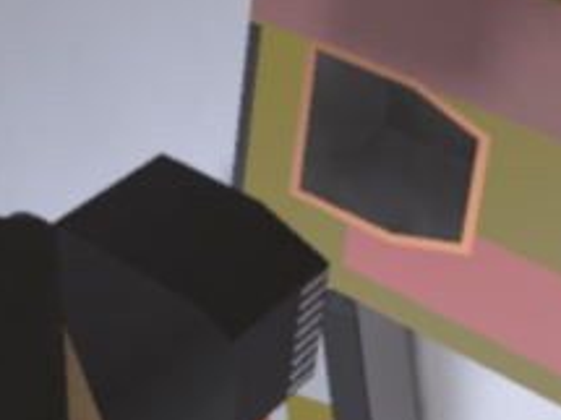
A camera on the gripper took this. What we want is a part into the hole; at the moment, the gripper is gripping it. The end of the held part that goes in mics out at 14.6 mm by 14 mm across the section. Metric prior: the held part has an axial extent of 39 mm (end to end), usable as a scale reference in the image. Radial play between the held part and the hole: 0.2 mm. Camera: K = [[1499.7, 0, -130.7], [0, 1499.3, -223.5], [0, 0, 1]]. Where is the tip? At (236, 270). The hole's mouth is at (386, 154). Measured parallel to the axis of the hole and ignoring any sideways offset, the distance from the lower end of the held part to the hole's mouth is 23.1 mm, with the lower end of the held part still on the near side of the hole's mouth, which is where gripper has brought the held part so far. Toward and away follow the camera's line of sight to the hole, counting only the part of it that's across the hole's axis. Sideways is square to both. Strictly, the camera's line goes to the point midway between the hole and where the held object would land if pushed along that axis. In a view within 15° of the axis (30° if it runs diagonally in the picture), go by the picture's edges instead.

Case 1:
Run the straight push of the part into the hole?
Yes. It's lined up and straight, so guide it straight in.

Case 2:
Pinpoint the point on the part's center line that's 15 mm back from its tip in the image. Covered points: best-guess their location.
(116, 364)

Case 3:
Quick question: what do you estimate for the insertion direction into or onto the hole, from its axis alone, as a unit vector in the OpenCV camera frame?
[0.72, -0.21, 0.66]

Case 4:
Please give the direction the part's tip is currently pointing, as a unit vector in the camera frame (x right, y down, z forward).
[0.72, -0.21, 0.66]

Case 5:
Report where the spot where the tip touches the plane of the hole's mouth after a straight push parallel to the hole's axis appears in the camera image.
(386, 154)
